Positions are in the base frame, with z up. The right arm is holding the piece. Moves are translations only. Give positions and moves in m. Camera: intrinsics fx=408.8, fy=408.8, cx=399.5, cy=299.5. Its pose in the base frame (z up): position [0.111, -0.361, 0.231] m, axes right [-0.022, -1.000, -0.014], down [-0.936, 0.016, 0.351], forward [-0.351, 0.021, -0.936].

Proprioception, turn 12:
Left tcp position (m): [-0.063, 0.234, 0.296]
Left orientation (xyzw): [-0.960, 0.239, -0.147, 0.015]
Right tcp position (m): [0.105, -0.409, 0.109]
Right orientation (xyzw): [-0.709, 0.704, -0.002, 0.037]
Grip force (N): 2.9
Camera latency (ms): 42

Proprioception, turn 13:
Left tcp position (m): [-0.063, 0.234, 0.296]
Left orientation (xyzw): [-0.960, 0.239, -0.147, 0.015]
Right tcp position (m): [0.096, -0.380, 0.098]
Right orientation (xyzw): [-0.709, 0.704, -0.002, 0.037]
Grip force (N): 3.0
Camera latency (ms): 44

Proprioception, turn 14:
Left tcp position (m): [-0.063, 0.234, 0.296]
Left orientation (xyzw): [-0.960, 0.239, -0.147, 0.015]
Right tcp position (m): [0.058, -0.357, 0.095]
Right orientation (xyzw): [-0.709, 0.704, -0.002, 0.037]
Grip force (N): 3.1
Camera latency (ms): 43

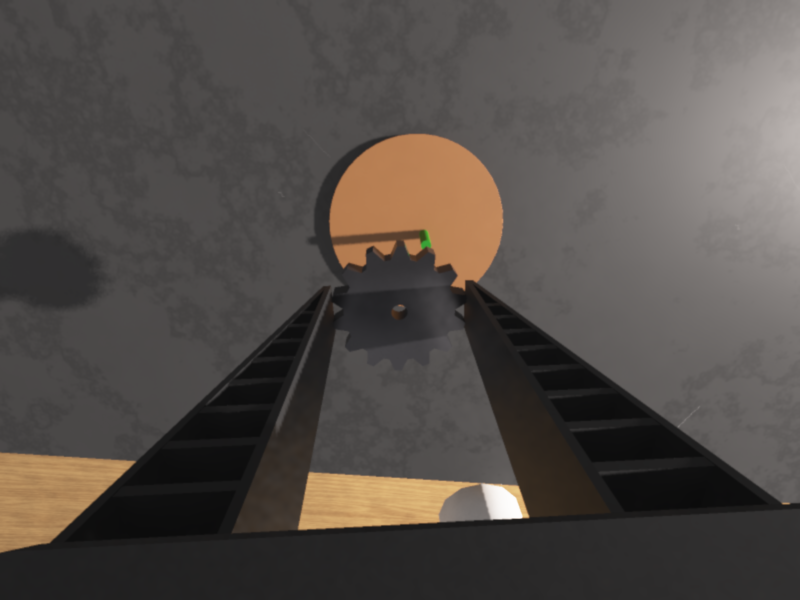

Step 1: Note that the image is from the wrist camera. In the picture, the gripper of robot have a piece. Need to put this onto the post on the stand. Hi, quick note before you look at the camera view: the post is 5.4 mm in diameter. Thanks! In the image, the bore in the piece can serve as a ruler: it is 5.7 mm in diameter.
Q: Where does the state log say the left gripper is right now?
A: [-0.063, 0.234, 0.296]
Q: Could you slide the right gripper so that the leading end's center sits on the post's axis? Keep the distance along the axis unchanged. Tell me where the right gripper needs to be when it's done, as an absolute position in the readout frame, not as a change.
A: [0.064, -0.370, 0.095]
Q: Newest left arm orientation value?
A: [-0.960, 0.239, -0.147, 0.015]
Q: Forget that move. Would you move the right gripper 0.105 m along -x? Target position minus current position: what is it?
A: [-0.105, 0.000, 0.000]
